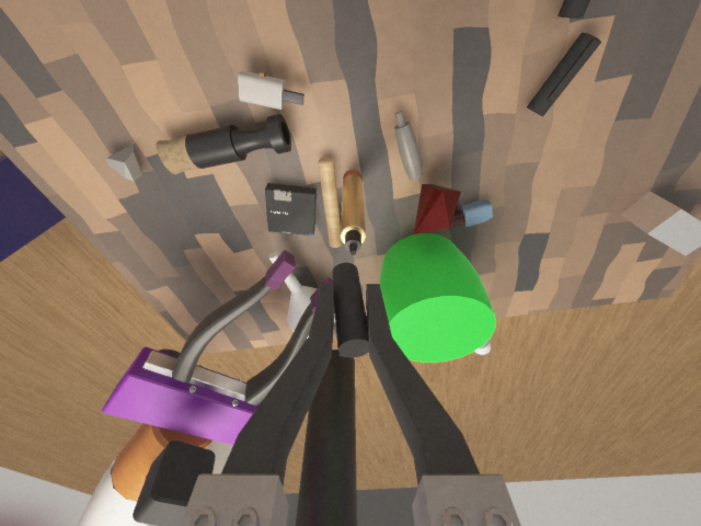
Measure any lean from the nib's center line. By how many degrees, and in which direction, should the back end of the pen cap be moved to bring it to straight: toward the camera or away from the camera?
2°, toward the camera
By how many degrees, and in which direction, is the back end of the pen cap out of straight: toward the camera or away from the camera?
2°, away from the camera
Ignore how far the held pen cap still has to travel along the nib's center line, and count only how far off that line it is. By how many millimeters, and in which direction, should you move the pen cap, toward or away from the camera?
2 mm away from the camera
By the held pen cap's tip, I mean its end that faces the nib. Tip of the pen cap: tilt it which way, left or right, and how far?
6° to the right
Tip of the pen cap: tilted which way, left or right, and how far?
6° to the left
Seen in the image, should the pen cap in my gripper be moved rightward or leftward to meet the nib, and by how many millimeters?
Rightward, 4 mm
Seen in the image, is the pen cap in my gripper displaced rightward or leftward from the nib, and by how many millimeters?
Leftward, 4 mm
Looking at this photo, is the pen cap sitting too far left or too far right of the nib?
It's sitting too far left.
